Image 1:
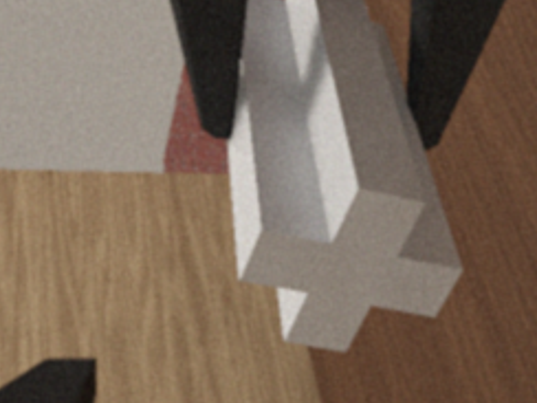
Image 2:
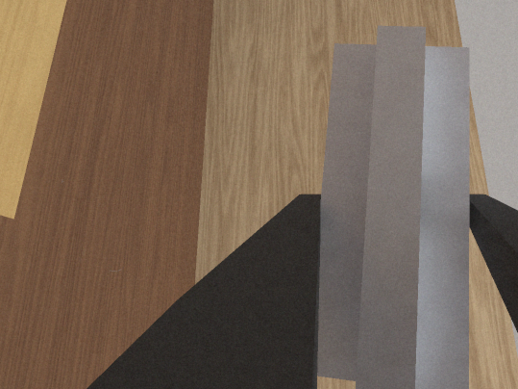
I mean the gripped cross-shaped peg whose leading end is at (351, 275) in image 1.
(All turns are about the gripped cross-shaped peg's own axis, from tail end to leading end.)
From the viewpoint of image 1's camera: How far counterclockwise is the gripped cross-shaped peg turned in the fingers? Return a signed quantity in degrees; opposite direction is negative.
-7

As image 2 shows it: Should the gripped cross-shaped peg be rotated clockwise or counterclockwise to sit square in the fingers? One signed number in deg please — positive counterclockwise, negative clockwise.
-7

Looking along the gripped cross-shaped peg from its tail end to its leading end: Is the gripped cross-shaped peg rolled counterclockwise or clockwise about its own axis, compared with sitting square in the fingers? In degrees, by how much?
counterclockwise, 7°

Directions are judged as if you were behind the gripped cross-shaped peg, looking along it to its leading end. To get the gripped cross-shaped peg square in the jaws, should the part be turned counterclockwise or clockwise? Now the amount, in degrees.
clockwise, 7°
